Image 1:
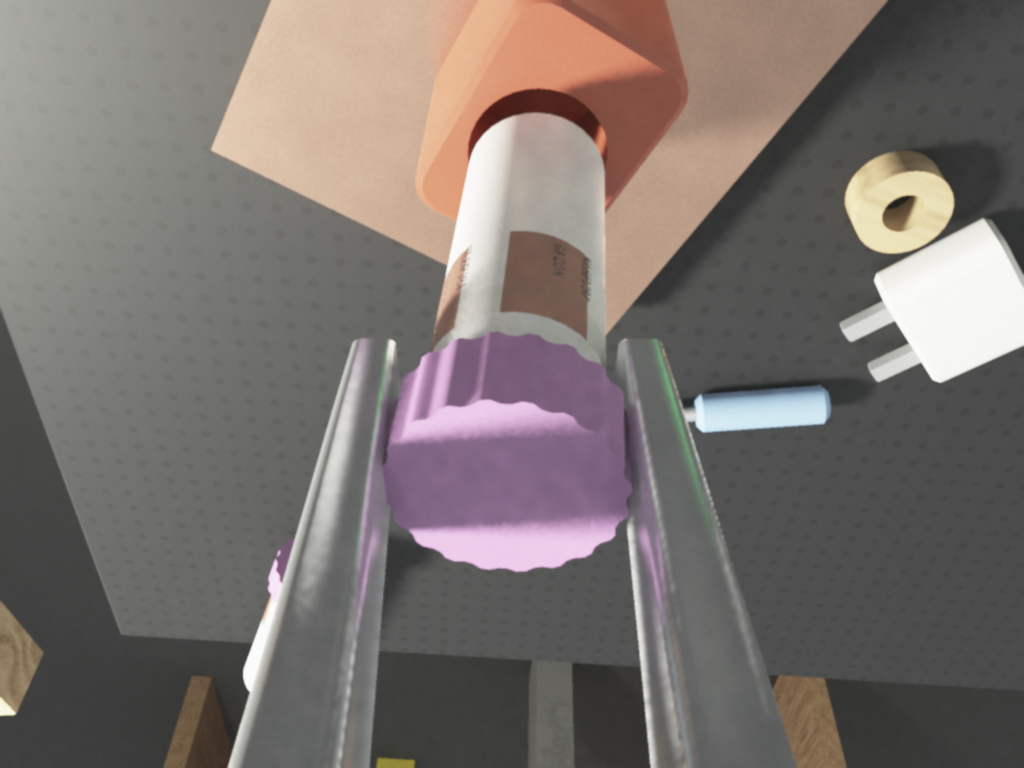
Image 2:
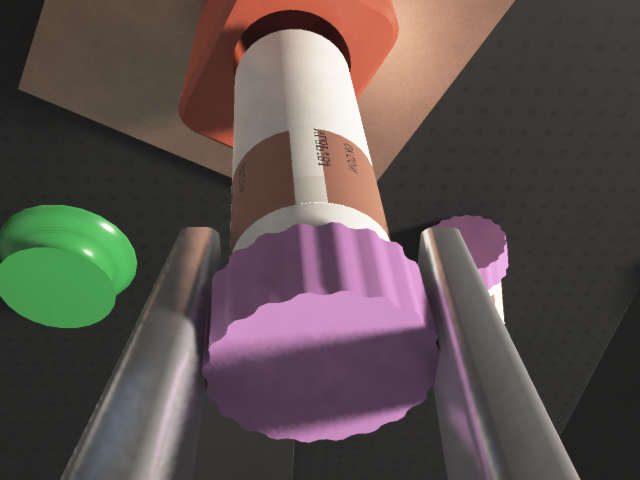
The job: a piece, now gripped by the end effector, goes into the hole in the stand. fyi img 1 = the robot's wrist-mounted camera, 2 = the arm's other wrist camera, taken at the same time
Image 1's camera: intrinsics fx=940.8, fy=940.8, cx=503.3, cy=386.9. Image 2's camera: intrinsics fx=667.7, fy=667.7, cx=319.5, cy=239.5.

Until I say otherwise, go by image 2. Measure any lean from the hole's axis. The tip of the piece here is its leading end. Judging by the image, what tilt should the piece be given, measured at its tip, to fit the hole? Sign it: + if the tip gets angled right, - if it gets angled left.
3°
